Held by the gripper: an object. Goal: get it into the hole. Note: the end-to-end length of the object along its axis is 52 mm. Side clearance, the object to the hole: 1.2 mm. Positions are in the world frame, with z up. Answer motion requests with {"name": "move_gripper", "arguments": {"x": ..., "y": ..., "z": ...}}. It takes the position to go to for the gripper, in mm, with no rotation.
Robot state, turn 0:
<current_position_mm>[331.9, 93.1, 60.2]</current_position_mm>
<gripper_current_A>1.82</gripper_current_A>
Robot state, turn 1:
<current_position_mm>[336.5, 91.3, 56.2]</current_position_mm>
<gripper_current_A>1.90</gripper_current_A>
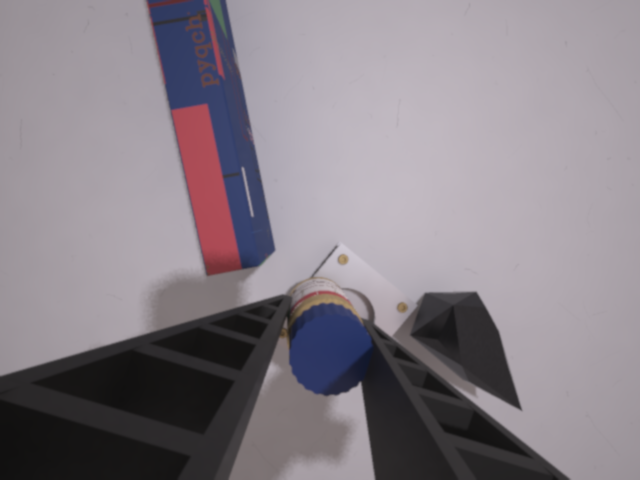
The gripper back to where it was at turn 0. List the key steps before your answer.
Now at [336.5, 91.3, 56.2]
Move by [-4.6, 1.8, 4.0]
x: 336.5 - 4.6 = 331.9
y: 91.3 + 1.8 = 93.1
z: 56.2 + 4.0 = 60.2
So: {"name": "move_gripper", "arguments": {"x": 331.9, "y": 93.1, "z": 60.2}}
